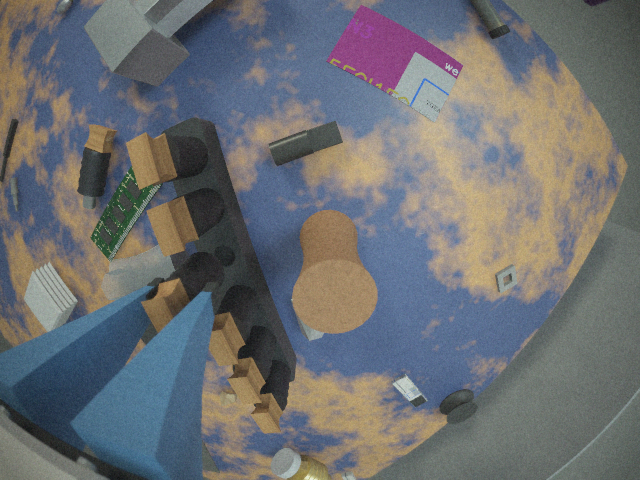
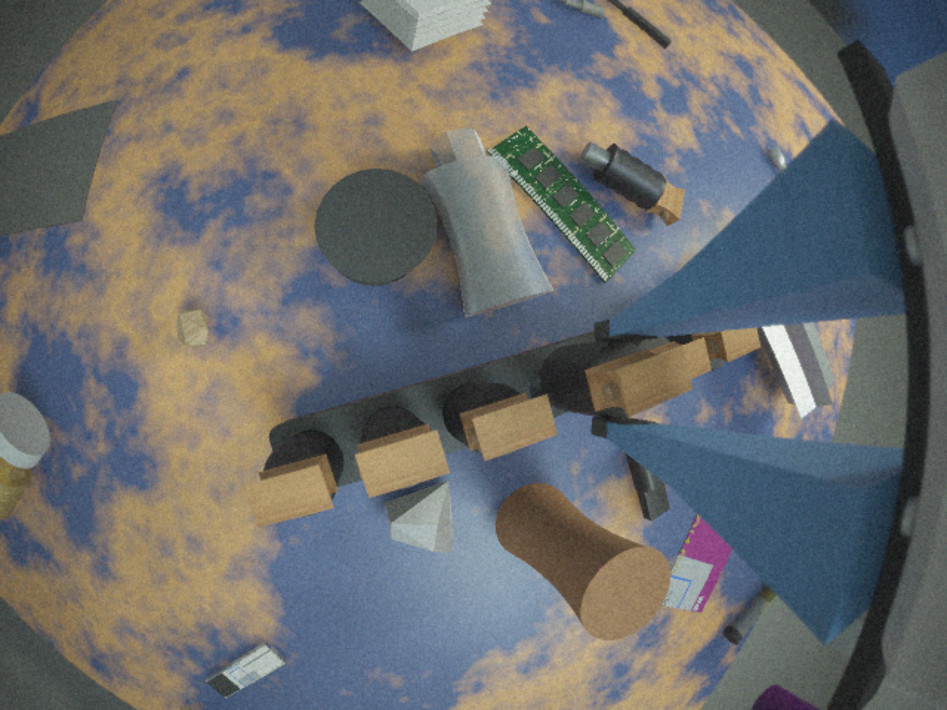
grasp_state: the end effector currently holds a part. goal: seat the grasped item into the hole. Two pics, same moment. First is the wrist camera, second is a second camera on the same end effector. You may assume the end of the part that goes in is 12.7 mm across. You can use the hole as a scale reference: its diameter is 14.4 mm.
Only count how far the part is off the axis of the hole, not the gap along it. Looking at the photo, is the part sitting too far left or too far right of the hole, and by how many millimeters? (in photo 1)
Too far left, 5 mm

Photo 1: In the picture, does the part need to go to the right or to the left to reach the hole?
It needs to go to the right.
